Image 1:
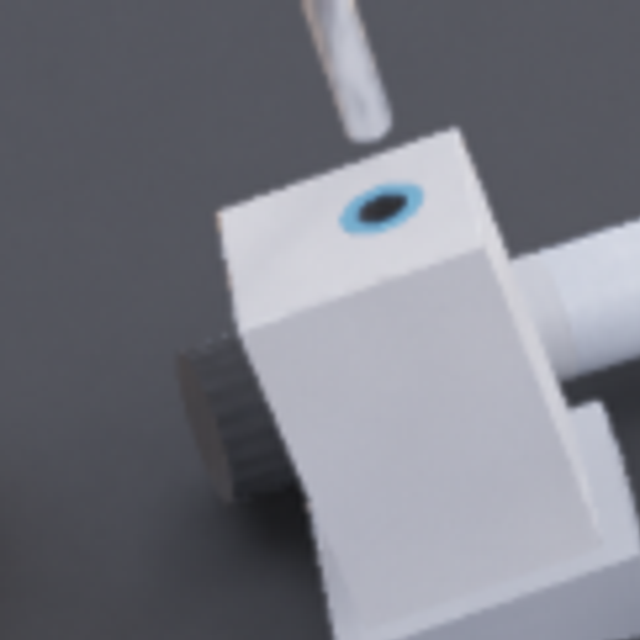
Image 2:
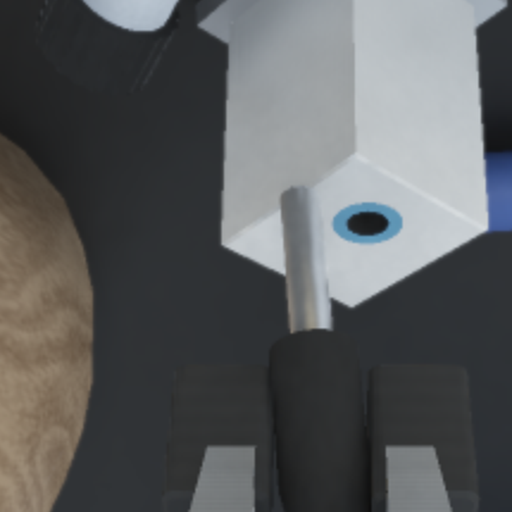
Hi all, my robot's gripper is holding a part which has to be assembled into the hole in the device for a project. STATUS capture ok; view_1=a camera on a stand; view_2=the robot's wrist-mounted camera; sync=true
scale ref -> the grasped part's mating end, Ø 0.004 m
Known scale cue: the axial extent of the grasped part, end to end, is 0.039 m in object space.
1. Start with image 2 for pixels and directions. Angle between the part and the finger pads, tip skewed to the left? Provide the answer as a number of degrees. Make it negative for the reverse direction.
5

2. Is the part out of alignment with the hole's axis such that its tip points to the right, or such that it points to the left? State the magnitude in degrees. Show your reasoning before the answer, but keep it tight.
Tip at (299, 193)
30 mm back along its center line: (323, 469)
If it were straight, that would be at (297, 469)
The difference has a component of 26.5 px to the right
At about 11.27 px/mm, that's 26.5 / 11.27 = 2.4 mm
Its tail end leans asin(2.4 / 30) = 5° that way, so its tip points to the left
So: 5° left

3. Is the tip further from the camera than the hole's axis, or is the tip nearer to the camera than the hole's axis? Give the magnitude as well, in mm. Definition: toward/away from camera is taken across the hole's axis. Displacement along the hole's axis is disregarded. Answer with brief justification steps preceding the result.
Image 2: tip at (299, 193), hole at (367, 223)
Image 1: tip at (371, 131), hole at (382, 208)
Let g be the gap along the axis, d the offset away from image 2's camera, and s the offset to the right in image 2
s ≈ -6.9 mm
In image 2 it looks -3.1 mm out along the axis: 0.82 g + 0.57 d + 0.02 s = -3.1
In image 1 it looks 6.2 mm out along the axis: 0.87 g - 0.3 d - 0.39 s = 6.2
Solving: g = 1.5 mm, d = -7.4 mm
So: 7.4 mm nearer
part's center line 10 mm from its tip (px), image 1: (337, 31)
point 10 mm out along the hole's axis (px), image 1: (341, 107)
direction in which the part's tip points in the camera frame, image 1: [0.23, 0.69, 0.68]
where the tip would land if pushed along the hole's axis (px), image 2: (299, 181)
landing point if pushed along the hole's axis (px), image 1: (377, 145)
